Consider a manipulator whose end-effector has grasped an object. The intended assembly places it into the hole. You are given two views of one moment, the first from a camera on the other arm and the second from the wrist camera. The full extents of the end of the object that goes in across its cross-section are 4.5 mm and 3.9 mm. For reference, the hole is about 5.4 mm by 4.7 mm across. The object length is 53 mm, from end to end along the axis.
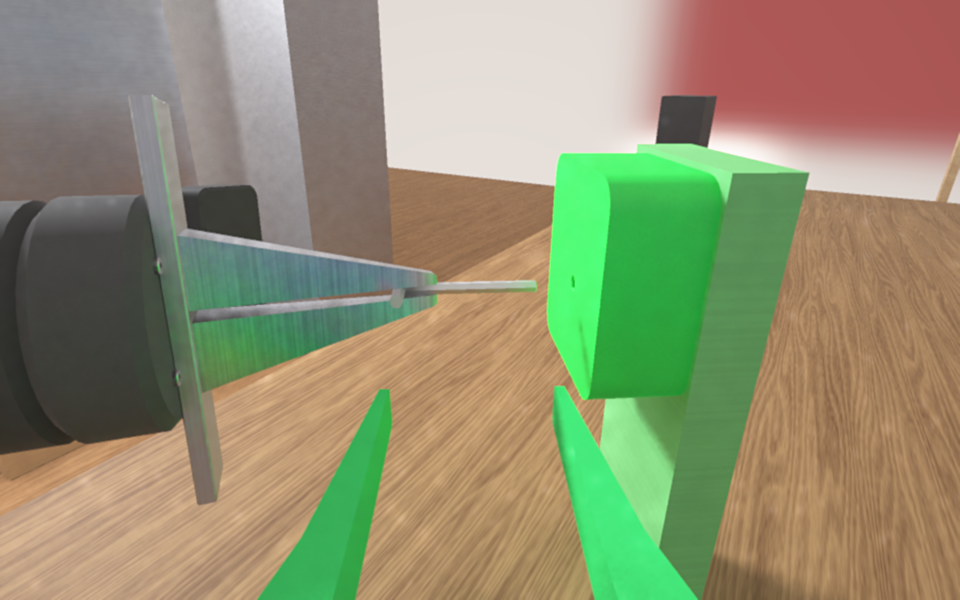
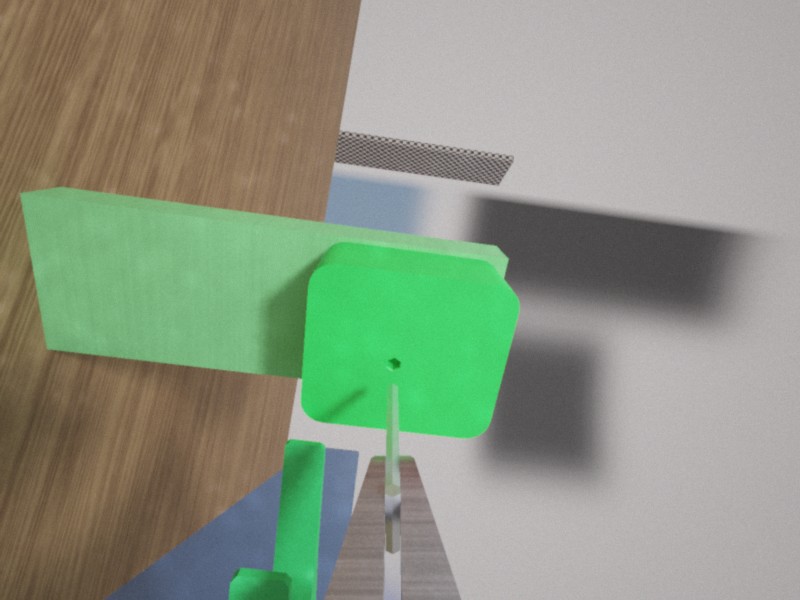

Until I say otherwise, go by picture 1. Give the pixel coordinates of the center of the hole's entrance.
(572, 283)
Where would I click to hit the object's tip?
(535, 286)
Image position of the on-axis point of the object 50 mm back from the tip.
(400, 289)
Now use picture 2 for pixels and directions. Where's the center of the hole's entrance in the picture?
(393, 364)
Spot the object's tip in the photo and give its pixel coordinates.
(392, 388)
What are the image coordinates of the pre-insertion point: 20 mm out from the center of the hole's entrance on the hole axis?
(393, 392)
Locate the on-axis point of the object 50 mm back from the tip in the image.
(392, 495)
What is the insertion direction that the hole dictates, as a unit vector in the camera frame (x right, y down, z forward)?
[0.00, -0.36, 0.93]
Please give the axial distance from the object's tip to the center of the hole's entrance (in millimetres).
14.6 mm
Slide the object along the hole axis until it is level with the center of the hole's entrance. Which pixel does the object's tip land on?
(392, 368)
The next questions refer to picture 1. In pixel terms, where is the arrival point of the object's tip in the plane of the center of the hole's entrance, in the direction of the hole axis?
(574, 285)
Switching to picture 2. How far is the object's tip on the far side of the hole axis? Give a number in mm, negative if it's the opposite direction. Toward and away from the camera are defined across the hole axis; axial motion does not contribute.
1.7
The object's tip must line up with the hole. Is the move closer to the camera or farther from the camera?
Closer
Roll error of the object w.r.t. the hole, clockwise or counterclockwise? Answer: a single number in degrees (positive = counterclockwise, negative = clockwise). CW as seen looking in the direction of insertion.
7.8
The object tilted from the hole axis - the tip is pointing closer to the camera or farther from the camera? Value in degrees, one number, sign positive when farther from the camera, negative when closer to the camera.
0.0
